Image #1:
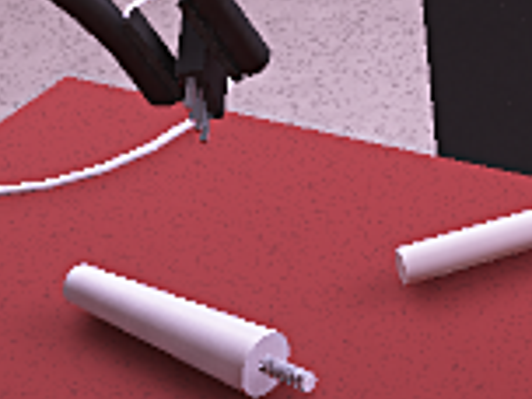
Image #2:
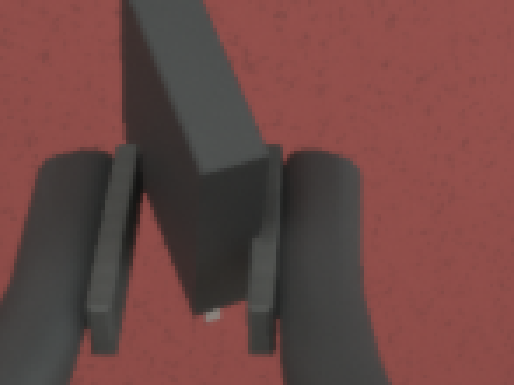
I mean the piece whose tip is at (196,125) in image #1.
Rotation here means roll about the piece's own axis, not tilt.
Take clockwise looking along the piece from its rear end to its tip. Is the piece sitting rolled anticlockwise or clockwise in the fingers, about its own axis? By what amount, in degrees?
Anticlockwise, 22°
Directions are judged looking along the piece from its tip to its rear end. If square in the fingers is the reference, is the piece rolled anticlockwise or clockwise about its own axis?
Clockwise
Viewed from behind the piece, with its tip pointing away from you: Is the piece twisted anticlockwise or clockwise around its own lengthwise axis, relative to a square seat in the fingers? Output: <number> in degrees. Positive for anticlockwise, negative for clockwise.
+22
